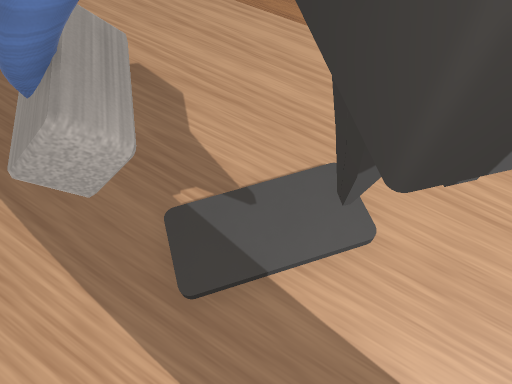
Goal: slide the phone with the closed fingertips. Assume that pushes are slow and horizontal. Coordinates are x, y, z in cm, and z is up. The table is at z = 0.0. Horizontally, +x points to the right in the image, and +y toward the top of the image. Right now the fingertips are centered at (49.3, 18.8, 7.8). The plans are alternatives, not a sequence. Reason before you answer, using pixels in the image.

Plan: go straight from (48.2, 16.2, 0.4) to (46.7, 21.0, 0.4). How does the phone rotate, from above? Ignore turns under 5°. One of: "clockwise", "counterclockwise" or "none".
Center of mass: (268, 225)
Path: (311, 290) to (285, 224)
Looking along the push, its line passes 1.2 cm right of the center of mass.
Pushing on the right turns it counterclockwise.
Answer: counterclockwise

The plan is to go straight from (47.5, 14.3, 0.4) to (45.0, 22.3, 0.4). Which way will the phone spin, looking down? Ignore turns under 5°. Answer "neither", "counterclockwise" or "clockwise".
Center of mass: (268, 225)
Path: (303, 319) to (262, 208)
The line of the push goes through the center of mass.
That leaves almost no lever to turn it.
Answer: neither

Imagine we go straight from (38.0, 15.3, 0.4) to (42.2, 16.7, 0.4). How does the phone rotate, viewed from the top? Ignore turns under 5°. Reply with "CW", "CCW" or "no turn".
Center of mass: (268, 225)
Path: (155, 304) to (220, 283)
Looking along the push, its line passes 3.0 cm right of the center of mass.
Pushing on the right turns it counterclockwise.
Answer: CCW

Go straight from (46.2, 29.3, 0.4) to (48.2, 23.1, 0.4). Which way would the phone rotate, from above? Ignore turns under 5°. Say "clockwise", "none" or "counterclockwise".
Center of mass: (268, 225)
Path: (276, 134) to (304, 198)
Looking along the push, its line passes 3.3 cm left of the center of mass.
Pushing on the left turns it clockwise.
Answer: clockwise
